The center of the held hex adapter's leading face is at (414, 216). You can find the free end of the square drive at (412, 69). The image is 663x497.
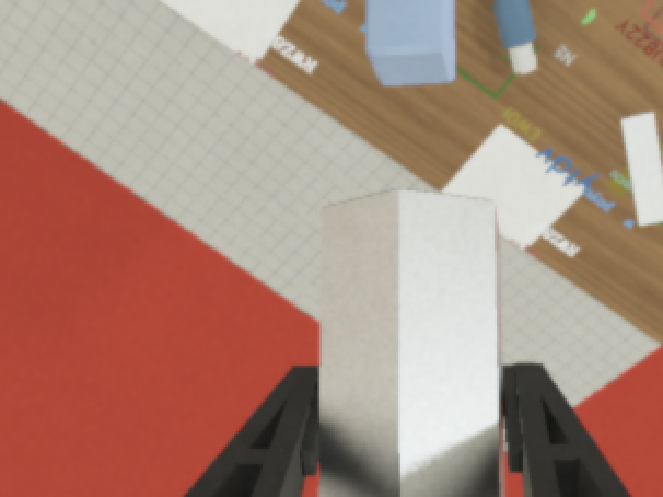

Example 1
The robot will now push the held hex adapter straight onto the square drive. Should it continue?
Yes. It's lined up and straight, so slide it straight on.
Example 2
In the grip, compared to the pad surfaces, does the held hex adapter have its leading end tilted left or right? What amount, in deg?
0°
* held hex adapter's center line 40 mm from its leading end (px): (415, 477)
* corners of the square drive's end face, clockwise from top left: (372, 56), (441, 52), (449, 82), (384, 85)
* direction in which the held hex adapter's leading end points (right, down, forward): [-0.01, -0.99, 0.14]
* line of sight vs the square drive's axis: 65°
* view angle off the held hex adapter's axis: 74°
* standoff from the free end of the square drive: 24.0 mm
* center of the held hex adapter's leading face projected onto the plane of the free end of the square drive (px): (412, 70)
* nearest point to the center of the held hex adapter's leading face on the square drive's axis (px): (413, 216)
